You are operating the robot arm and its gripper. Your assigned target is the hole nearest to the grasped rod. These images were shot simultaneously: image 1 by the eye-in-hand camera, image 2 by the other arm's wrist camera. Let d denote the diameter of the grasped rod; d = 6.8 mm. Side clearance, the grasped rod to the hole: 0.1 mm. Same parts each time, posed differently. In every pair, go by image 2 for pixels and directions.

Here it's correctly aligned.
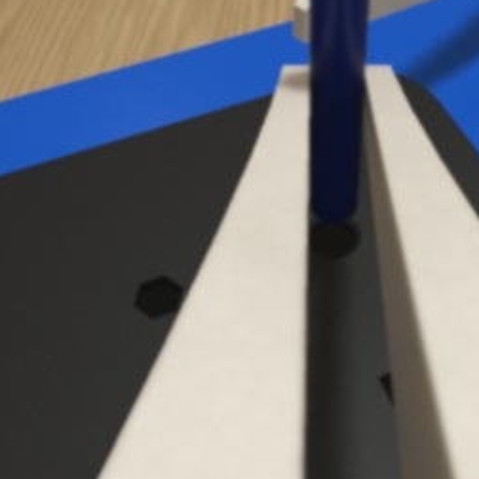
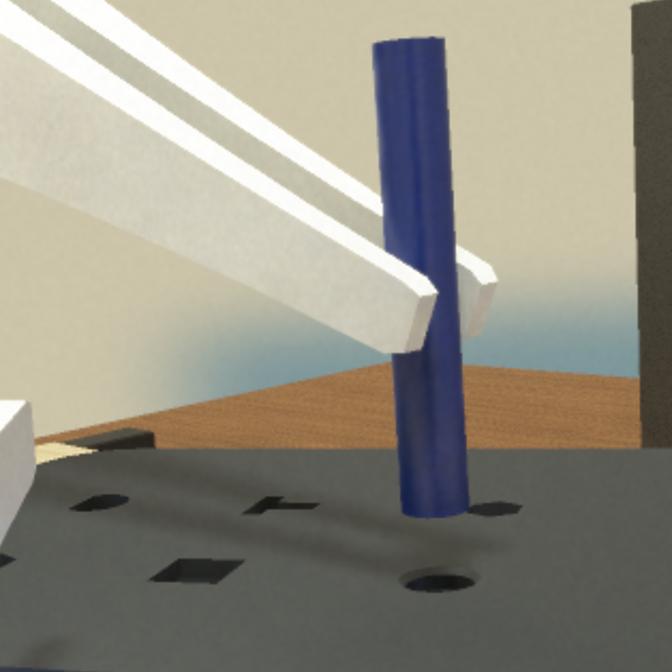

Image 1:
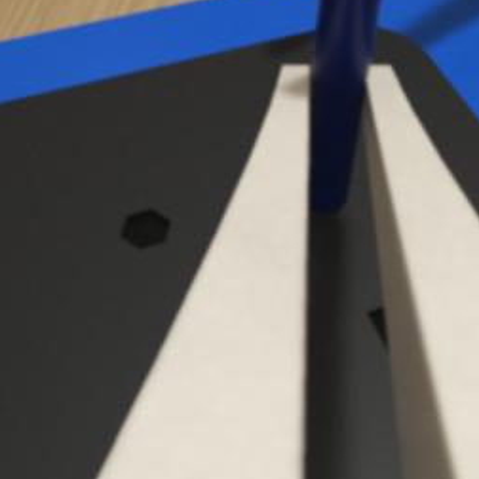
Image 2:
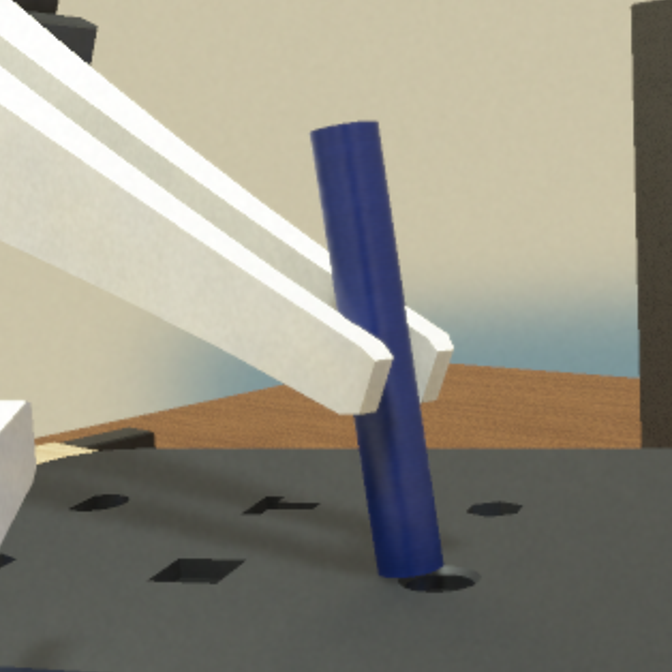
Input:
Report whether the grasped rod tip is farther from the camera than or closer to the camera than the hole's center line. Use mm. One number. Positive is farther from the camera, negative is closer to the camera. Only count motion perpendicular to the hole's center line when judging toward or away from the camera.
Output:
2

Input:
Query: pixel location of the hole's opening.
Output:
(439, 578)

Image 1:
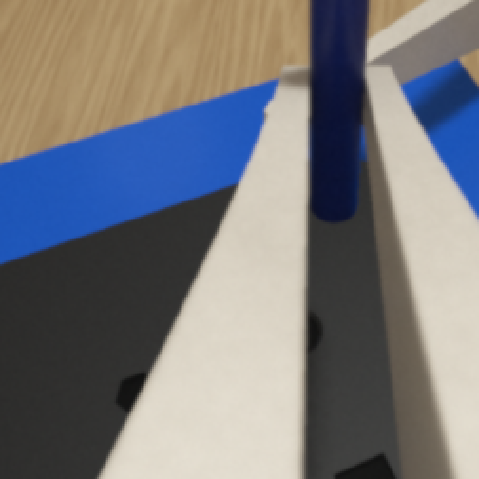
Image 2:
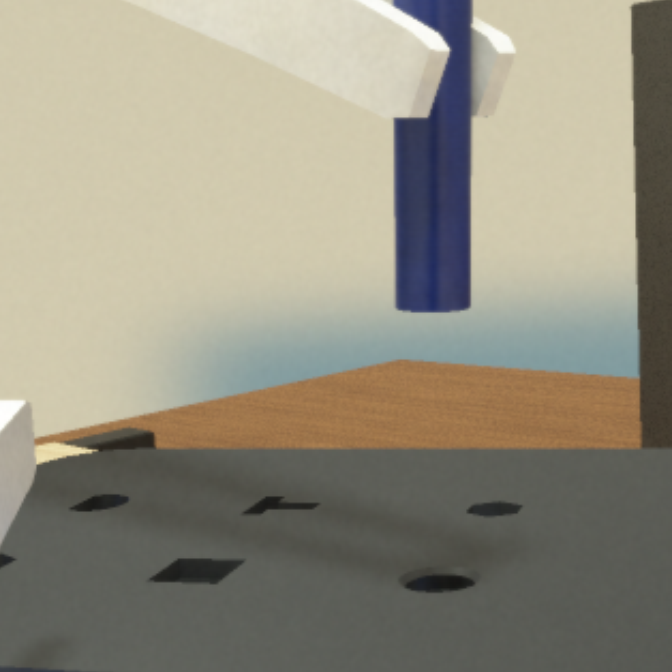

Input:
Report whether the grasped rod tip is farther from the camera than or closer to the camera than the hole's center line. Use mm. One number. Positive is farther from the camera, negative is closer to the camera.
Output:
-7

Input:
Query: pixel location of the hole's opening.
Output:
(439, 578)
